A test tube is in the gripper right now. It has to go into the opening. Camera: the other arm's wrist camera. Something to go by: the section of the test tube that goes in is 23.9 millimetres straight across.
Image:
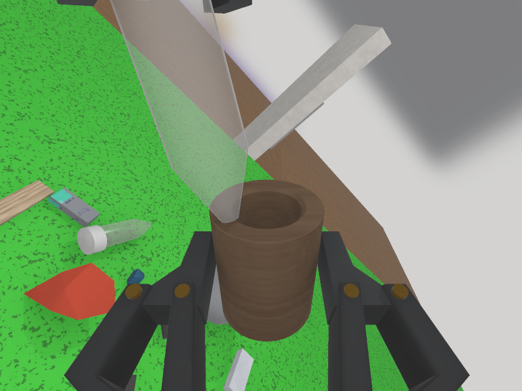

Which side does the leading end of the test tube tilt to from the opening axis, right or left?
right

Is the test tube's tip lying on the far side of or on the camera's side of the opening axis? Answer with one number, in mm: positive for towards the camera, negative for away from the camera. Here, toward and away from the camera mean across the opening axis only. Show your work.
Leading end at [230, 218], opening at [266, 204]
Gap along the axis ≈ 1.0 mm
Pushed straight in, it lands at [230, 221]
Its miss has a component of 14.9 px towards the camera
Scale that way ≈ 1.6 px/mm
Offset = 14.9 / 1.6 = 9.3 mm
Answer: 9.3

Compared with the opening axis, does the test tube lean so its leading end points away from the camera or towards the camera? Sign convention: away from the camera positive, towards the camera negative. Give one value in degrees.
-13
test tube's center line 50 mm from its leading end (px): [178, 53]
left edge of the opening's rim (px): [231, 206]
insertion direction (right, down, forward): [0.00, 0.85, 0.52]
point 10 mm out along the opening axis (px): [266, 180]
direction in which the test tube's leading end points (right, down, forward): [0.23, 0.91, 0.33]
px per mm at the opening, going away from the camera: 1.5
